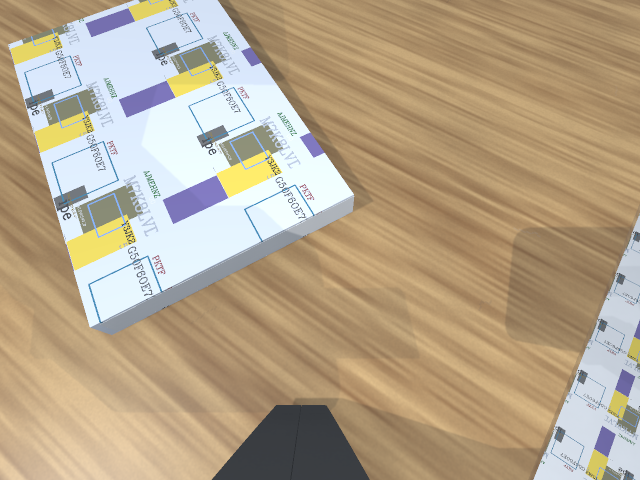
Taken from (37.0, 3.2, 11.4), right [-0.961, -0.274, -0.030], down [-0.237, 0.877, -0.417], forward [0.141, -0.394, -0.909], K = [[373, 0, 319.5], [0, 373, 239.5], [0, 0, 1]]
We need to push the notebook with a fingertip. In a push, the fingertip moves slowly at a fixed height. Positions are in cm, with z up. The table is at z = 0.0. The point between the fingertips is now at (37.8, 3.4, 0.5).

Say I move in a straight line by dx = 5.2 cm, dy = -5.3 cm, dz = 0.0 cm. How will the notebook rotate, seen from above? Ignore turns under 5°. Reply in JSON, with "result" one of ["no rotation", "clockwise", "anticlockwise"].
{"result": "no rotation"}

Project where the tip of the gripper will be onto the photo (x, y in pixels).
(202, 200)

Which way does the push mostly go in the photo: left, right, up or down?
up

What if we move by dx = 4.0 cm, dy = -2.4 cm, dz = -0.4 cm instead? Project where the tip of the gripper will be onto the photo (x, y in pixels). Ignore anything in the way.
(205, 292)

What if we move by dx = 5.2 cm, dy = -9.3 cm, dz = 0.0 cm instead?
(244, 115)
